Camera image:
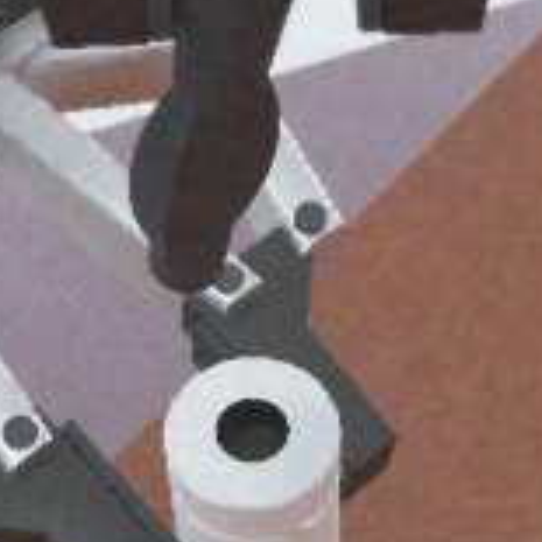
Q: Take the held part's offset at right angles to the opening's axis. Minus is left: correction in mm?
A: 6 mm
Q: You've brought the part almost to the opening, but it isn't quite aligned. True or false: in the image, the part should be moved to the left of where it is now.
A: False
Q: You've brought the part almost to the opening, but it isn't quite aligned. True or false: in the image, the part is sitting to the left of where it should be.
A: True
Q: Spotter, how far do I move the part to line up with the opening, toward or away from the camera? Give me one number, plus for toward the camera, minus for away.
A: +3 mm
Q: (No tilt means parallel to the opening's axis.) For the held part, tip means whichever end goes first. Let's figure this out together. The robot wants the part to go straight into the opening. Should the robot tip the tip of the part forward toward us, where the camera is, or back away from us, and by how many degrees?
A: Forward toward us, 6.8 degrees.
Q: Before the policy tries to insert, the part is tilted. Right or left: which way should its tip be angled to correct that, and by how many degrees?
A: Right, 8.4 degrees
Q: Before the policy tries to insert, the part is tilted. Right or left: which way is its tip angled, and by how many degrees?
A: Left, 8.4 degrees
